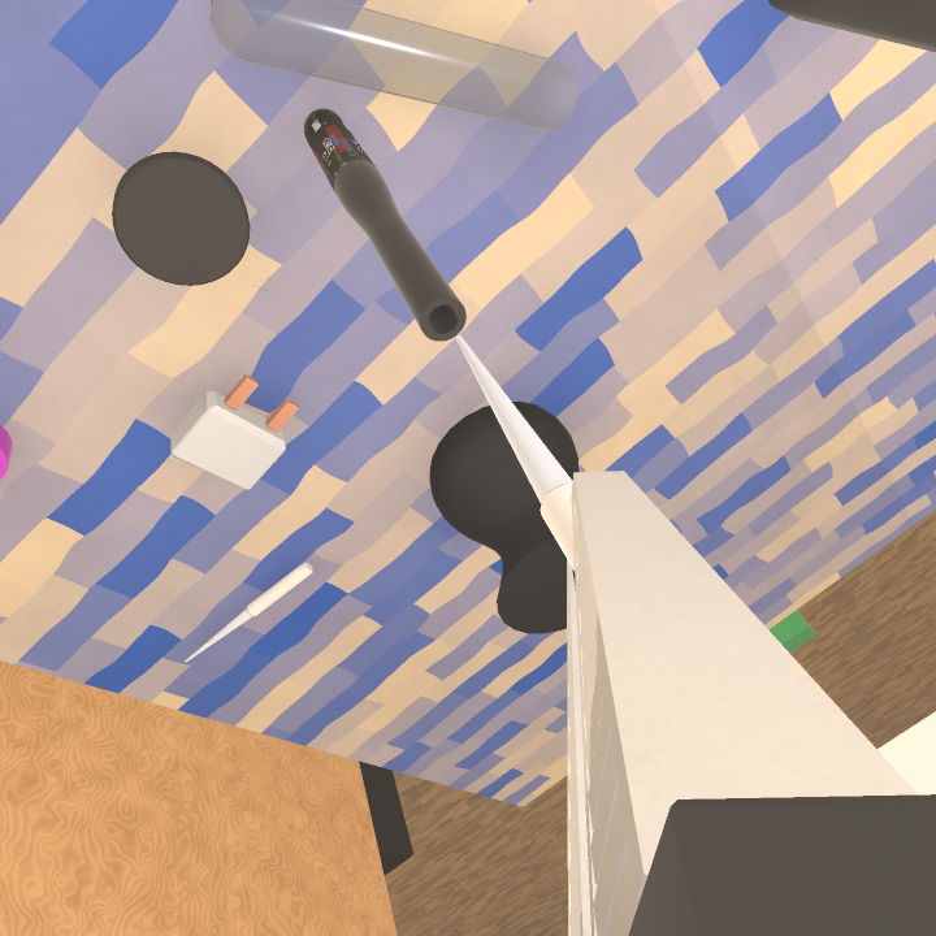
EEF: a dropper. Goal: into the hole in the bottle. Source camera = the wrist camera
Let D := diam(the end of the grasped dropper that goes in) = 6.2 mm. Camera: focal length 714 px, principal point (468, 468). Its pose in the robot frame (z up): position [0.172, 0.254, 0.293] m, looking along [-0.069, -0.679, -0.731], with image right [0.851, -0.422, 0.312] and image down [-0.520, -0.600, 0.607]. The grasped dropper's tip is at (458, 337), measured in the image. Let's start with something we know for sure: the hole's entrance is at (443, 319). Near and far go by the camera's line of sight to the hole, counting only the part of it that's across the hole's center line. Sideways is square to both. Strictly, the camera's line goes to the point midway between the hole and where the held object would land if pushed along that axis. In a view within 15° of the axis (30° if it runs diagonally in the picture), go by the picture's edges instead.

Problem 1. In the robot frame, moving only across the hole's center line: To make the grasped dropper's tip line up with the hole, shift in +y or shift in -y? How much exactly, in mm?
0.7 mm -y
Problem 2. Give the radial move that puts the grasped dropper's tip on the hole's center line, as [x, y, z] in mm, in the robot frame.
[-0.7, -0.7, 0.0]
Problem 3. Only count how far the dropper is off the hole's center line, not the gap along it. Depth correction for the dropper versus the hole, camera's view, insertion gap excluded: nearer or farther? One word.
farther
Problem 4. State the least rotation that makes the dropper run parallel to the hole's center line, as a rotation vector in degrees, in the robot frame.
[0, 0, 0]
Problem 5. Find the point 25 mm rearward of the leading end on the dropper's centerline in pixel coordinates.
(500, 404)
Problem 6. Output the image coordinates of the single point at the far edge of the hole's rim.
(450, 331)
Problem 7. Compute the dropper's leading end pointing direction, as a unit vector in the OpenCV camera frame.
[-0.31, -0.61, 0.73]
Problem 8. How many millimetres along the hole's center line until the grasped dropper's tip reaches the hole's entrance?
10.1 mm
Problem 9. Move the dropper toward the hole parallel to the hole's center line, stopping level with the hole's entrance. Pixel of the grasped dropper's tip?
(444, 315)
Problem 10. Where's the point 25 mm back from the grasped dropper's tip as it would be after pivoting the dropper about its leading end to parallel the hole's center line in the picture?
(500, 403)
